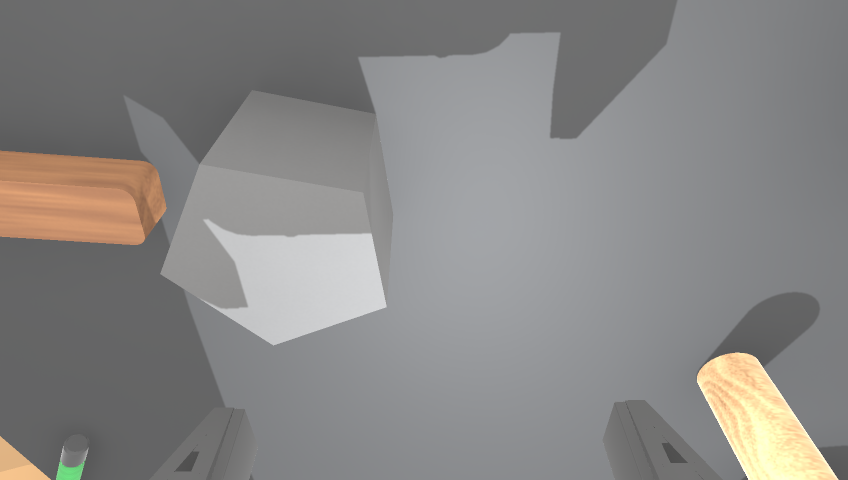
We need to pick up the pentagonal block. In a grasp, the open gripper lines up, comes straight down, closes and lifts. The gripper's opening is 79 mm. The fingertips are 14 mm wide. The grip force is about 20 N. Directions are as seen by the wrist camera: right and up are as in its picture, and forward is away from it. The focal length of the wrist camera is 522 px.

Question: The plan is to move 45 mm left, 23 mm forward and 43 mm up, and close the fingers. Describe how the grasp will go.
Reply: It's held firmly, and lifts cleanly.

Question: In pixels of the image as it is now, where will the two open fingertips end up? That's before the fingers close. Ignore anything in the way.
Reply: (113, 234) and (409, 228)

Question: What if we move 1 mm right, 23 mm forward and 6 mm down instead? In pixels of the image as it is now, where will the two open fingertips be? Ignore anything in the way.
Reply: (284, 419) and (580, 414)

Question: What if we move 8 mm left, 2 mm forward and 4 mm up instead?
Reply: (220, 404) and (569, 398)

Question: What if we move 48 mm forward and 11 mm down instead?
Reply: (302, 406) and (553, 402)

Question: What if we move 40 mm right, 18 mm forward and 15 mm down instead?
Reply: (429, 459) and (737, 454)

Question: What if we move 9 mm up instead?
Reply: (252, 385) and (607, 379)

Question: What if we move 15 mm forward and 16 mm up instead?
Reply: (272, 342) and (586, 336)

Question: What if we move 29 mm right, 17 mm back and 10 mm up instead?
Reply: (377, 407) and (795, 399)

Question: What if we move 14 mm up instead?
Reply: (252, 364) and (607, 357)
